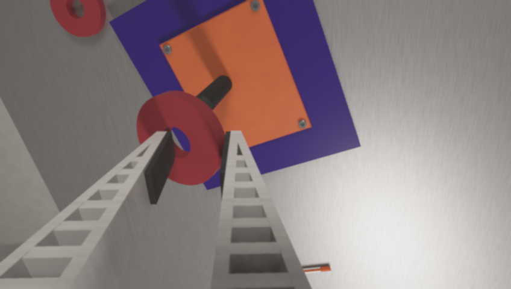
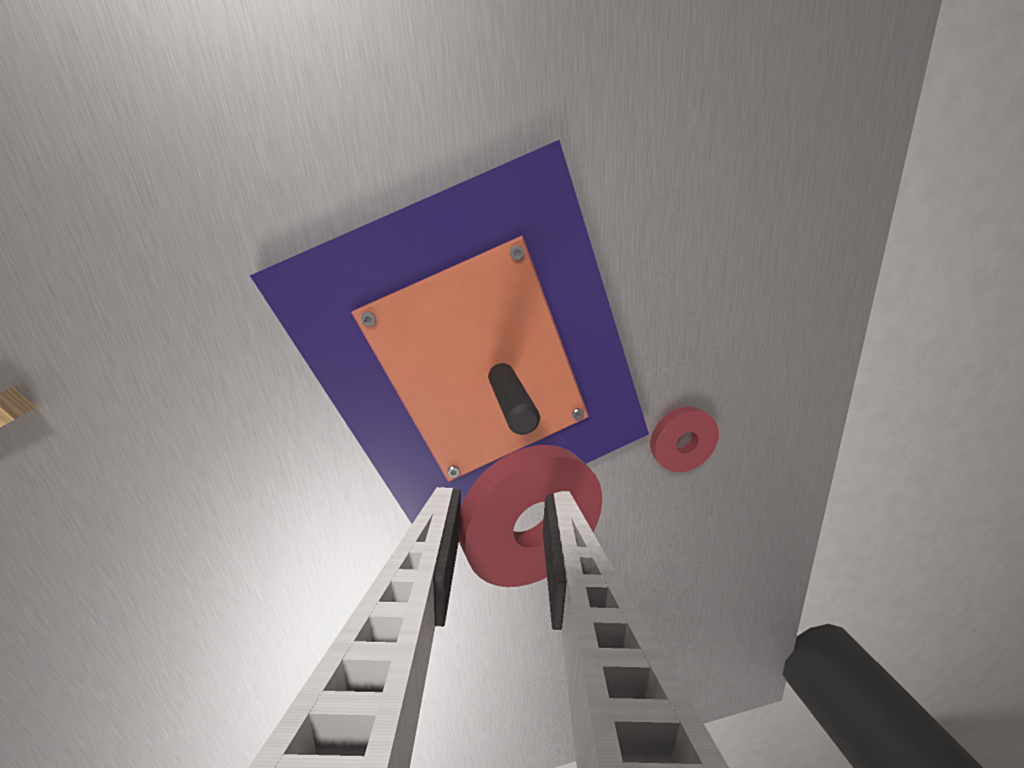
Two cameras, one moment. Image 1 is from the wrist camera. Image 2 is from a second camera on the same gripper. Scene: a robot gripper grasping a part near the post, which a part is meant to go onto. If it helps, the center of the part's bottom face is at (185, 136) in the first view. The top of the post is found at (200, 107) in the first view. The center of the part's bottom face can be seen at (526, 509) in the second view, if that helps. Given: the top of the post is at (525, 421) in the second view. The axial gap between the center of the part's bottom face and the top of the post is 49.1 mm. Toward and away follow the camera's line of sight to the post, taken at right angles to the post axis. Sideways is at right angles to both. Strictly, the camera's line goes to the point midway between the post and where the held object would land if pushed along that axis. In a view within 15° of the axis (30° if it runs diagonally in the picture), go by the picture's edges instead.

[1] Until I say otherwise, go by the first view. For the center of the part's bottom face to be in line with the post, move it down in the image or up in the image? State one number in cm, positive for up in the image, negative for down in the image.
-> -0.41
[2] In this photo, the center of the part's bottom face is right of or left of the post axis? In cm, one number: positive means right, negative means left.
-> 1.05
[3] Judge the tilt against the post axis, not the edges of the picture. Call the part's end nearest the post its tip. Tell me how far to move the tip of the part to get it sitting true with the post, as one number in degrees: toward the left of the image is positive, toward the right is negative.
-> 13°
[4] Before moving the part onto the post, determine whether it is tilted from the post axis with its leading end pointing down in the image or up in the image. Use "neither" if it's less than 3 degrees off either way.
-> neither
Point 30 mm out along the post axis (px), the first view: (181, 126)
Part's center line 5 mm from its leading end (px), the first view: (178, 141)
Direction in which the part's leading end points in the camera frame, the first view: [0.39, -0.41, 0.83]
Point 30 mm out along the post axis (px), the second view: (545, 461)
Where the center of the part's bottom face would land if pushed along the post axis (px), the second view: (498, 432)
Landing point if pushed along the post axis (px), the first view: (216, 101)
